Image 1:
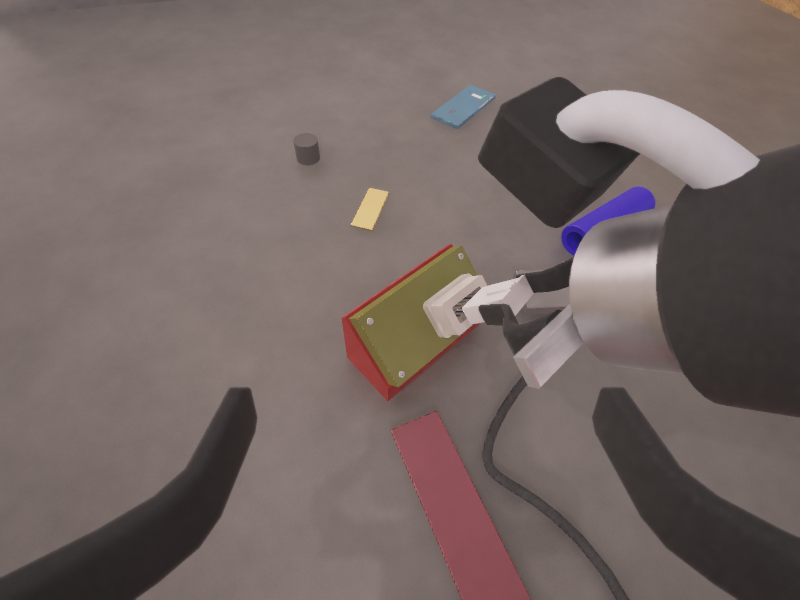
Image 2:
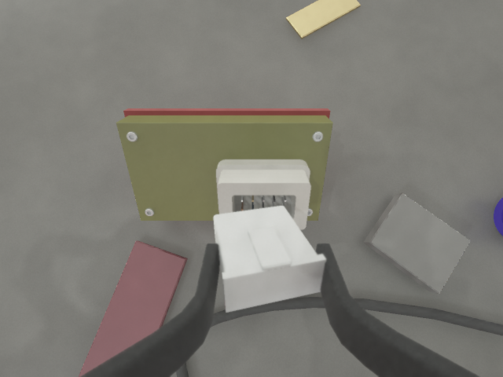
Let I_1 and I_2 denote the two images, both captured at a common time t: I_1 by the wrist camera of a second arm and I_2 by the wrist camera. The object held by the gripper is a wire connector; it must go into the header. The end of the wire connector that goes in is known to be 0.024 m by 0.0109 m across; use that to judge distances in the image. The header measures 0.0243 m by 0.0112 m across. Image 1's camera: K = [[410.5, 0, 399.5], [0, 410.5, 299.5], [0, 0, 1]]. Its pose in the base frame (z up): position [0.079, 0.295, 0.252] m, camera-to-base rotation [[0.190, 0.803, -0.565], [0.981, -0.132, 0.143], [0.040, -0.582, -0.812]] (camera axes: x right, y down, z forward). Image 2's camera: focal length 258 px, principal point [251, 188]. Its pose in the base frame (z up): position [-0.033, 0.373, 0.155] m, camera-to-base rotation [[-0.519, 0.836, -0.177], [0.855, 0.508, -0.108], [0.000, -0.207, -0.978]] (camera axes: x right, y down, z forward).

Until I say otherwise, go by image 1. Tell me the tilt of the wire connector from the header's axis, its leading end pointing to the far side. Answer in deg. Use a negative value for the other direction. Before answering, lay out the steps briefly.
If it were straight, the wire connector would be seen about 39° from end-on
It's seen about 51° from end-on
Its tail end leans 51 - 39 = 12° to the far side, so its leading end points to the near side
Answer: -12
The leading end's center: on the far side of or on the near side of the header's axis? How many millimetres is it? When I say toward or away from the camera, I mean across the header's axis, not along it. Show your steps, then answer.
Image 1: leading end at [476, 305], header at [470, 304]
Image 2: leading end at [249, 223], header at [263, 207]
Let g be the gap along the axis, d the offset away from image 1's camera, and s the offset downward in image 1
s ≈ 0.6 mm
In image 1 it looks 3.6 mm out along the axis: 0.61 g + 0.79 d = 3.6
In image 2 it looks -5.0 mm across the axis (right is positive): 0.82 d - 0.58 s = -5.0
Solving: g = 13.2 mm, d = -5.7 mm
Answer: 5.7 mm to the near side
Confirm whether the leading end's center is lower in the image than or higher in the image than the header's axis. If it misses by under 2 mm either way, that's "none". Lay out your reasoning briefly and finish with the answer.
Leading end at [476, 305], header at [470, 304]
Gap along the axis ≈ 13.3 mm
Pushed straight in, it lands at [462, 306]
Its miss has a component of 1.0 px toward the bottom of the picture
Scale that way ≈ 1.72 px/mm
Offset = 1.0 / 1.72 = 0.6 mm
Answer: none
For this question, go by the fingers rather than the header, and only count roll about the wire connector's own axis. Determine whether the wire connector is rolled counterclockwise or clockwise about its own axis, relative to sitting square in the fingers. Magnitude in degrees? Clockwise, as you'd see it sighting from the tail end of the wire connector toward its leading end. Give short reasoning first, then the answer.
Across its leading end, its midline runs from [472, 297] to [481, 313]
Square in the fingers, that would run from [472, 297] to [481, 313]
So it's rolled about 0°
Answer: 0°
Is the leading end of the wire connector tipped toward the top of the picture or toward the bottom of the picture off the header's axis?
Down
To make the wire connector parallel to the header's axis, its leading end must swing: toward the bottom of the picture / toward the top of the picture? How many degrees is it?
8° up
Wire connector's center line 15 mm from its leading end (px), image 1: [498, 300]
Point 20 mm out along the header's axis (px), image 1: [493, 303]
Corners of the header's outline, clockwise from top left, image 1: [451, 307], [479, 285], [487, 301], [460, 324]
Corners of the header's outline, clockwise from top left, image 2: [231, 195], [296, 195], [294, 219], [232, 219]
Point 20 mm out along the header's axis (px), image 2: [266, 241]
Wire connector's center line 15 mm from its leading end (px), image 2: [262, 252]
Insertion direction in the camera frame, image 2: [0.00, -0.48, 0.88]
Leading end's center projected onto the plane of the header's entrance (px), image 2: [250, 202]
